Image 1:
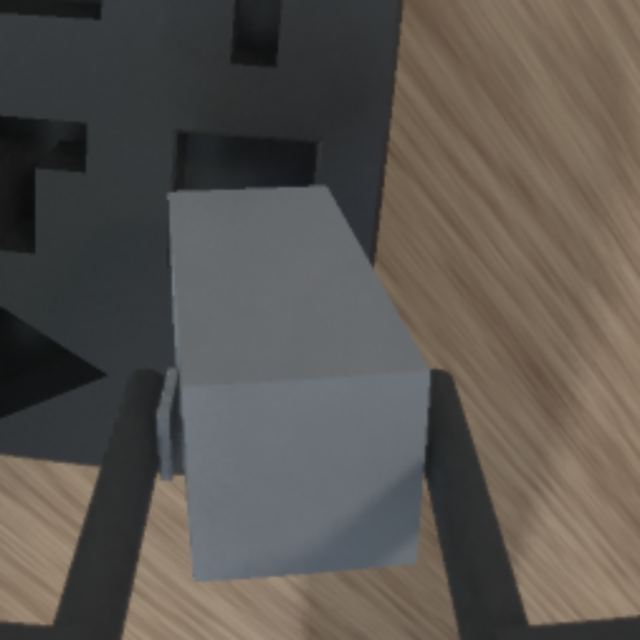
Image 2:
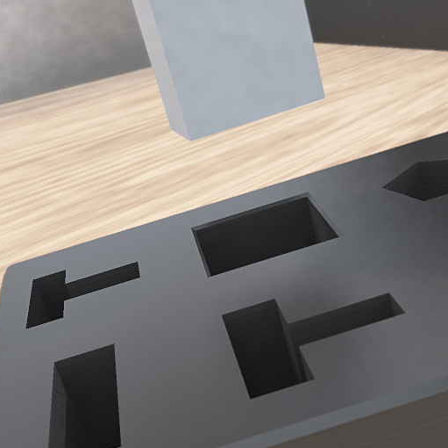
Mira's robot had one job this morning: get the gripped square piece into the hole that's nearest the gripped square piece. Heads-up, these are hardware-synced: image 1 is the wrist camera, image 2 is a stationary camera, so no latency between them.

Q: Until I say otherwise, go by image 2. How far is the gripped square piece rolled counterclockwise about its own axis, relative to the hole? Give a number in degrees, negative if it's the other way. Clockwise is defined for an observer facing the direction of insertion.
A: +5
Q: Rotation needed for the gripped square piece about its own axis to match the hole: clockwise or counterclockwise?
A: clockwise
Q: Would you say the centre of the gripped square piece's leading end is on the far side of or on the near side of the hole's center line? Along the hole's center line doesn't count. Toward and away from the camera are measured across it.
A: far side
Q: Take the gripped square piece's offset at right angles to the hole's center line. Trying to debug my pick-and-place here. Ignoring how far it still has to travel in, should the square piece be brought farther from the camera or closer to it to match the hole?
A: Closer
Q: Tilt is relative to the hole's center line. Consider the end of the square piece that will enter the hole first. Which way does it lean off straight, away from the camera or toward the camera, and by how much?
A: Toward the camera, 8°
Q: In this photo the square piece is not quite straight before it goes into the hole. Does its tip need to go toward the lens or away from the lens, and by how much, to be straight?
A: Away from the lens, 8°
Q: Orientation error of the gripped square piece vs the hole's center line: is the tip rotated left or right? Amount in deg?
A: 1 deg right
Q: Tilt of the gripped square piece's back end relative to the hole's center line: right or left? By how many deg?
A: 1 deg left
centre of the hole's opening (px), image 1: [242, 205]
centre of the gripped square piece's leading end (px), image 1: [249, 262]
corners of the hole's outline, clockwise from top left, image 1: [177, 132], [318, 144], [305, 275], [170, 264]
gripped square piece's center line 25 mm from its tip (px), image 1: [260, 305]
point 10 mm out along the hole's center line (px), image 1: [241, 217]
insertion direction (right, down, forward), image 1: [0.00, -0.24, 0.97]
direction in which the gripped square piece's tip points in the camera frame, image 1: [-0.13, -0.25, 0.96]
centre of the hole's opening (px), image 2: [262, 231]
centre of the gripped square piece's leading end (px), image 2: [242, 115]
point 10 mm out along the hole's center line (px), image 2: [254, 200]
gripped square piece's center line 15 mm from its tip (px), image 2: [228, 59]
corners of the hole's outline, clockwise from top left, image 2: [194, 227], [306, 193], [339, 235], [210, 275]
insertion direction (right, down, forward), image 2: [0.24, 0.83, 0.51]
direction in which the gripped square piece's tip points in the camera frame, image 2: [0.27, 0.88, 0.39]
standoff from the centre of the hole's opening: 33.6 mm
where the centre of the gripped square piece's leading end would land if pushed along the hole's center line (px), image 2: [269, 224]
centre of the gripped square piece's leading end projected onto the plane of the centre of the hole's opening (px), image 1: [253, 217]
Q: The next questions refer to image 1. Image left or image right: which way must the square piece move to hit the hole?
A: Image left
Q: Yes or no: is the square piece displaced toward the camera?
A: No
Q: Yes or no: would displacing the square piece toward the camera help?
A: Yes
